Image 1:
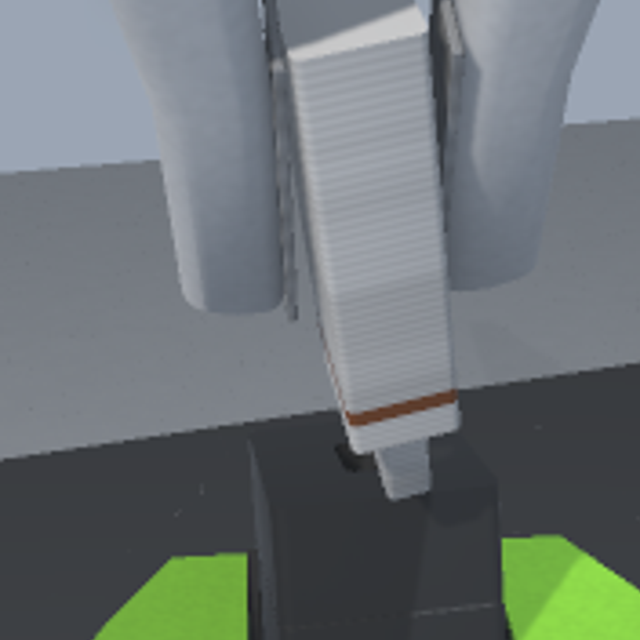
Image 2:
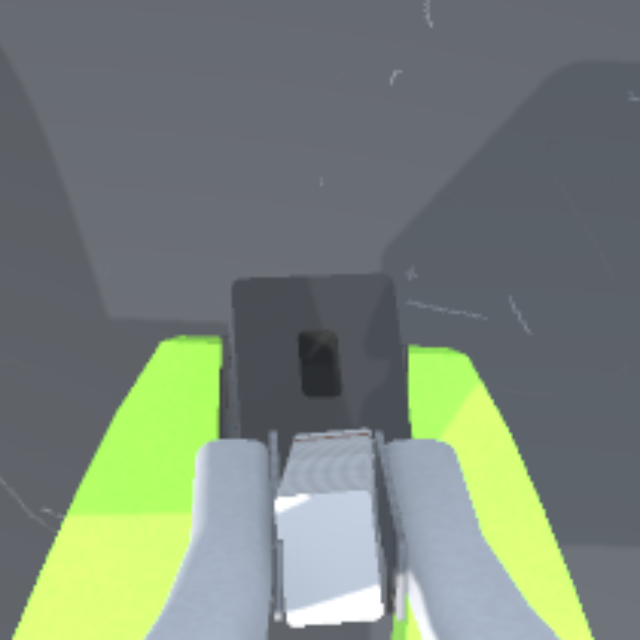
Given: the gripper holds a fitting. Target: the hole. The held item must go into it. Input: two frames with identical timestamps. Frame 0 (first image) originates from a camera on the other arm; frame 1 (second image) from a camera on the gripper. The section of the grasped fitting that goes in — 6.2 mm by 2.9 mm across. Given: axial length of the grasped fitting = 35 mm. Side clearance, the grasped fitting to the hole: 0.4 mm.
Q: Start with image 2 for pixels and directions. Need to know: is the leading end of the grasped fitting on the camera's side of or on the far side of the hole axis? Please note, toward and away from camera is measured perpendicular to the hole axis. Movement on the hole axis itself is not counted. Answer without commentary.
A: camera's side

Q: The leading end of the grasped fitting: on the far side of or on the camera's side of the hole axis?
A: camera's side

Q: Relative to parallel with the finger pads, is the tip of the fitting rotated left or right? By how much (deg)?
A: right, 4 deg

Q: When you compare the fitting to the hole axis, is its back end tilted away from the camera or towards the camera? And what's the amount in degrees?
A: towards, 34 deg

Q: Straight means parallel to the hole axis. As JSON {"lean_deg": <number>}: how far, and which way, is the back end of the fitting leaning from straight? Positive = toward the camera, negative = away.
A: {"lean_deg": 34}

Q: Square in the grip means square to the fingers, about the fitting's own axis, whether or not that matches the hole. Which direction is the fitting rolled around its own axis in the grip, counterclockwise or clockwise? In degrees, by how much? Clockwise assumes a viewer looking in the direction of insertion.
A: counterclockwise, 6 deg

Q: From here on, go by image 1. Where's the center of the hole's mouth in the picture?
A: (364, 455)

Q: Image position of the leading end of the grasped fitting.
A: (398, 459)

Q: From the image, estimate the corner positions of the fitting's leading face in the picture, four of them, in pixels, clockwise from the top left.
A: (365, 428), (408, 418), (433, 492), (389, 503)

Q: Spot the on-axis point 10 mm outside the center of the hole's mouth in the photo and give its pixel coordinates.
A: (356, 319)

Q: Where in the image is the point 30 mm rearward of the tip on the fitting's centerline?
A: (351, 85)

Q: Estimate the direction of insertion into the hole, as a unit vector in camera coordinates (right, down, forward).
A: [0.06, 0.99, 0.11]

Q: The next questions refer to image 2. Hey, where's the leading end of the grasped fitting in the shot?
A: (339, 469)

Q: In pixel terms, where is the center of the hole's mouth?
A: (320, 363)

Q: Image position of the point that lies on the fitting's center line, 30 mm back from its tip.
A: (330, 541)

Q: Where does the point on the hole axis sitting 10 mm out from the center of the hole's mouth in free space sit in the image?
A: (327, 311)

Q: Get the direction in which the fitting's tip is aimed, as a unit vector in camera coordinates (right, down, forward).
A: [0.08, -0.05, 1.00]

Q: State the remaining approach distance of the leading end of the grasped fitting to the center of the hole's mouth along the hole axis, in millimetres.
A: 3.4 mm

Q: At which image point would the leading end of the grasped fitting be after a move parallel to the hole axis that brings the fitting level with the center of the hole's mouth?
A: (336, 485)

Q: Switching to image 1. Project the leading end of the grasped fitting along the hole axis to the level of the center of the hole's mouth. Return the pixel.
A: (401, 510)

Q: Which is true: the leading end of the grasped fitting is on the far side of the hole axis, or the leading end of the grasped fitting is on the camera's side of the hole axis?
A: camera's side

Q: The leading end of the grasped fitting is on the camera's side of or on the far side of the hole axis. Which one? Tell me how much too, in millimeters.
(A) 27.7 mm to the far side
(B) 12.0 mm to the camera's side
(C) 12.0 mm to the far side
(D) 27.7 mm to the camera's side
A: B
